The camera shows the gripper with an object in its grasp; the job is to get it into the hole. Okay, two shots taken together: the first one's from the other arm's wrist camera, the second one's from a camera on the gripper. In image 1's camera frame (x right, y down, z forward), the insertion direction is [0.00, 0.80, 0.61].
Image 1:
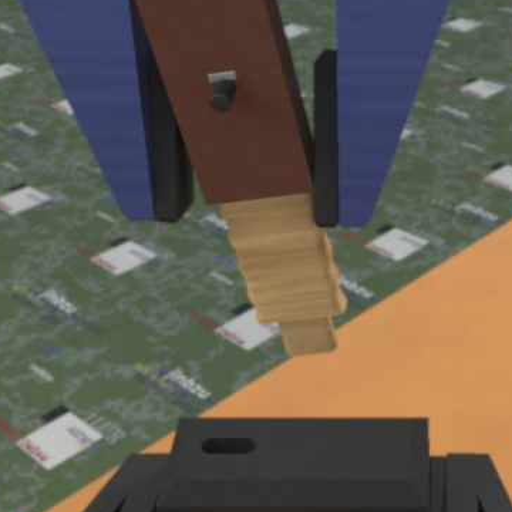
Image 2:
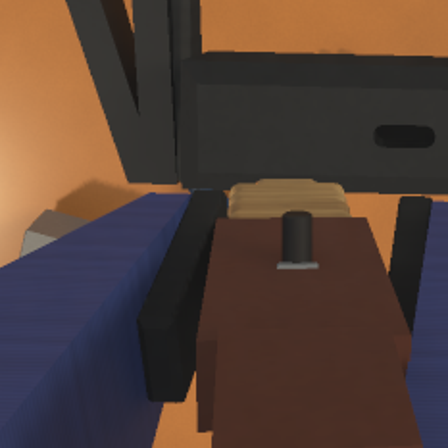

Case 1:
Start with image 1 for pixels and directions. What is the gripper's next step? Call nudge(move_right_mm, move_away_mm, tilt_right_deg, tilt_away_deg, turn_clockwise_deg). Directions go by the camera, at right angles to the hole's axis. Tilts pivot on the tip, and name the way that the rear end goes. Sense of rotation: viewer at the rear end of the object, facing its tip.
nudge(-9.8, -0.8, 8, -3, 0)
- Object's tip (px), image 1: (313, 348)
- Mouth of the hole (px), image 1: (228, 445)
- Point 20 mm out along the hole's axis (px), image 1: (202, 302)
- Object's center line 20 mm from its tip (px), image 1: (263, 185)
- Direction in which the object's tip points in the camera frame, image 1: [0.15, 0.80, 0.58]
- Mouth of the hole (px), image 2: (404, 136)
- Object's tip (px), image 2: (286, 188)
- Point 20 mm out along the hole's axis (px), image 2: (395, 172)
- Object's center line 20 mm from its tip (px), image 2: (292, 249)
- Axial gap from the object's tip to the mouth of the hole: 11.1 mm
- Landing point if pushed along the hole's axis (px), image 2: (301, 166)
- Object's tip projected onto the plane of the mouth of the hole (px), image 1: (320, 423)
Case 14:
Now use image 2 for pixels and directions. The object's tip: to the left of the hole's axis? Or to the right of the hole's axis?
Left
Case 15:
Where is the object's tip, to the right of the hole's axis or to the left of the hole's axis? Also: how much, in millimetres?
9.4 mm left
